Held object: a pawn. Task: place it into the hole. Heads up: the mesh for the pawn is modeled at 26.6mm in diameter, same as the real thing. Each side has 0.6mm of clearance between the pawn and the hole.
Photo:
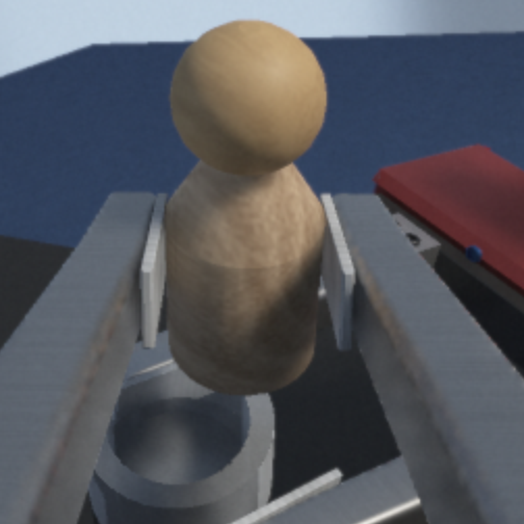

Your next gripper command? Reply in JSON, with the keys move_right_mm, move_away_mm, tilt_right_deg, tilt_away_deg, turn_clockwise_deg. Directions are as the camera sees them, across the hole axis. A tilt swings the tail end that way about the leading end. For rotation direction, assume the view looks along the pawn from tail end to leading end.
{"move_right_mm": -12.0, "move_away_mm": -2.0, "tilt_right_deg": -1, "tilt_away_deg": -2, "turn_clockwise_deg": 0}
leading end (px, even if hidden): [241, 338]
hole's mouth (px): [178, 417]
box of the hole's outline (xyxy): [106, 360, 250, 484]
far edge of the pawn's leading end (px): [238, 289]
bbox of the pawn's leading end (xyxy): [171, 290, 311, 395]
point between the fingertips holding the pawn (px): [243, 227]
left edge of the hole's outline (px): [105, 418]
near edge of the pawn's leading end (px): [244, 395]
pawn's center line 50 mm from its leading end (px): [247, 101]
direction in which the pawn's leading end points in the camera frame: [0.00, 0.87, 0.49]
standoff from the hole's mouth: 19.2 mm
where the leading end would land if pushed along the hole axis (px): [240, 407]
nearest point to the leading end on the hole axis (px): [175, 348]
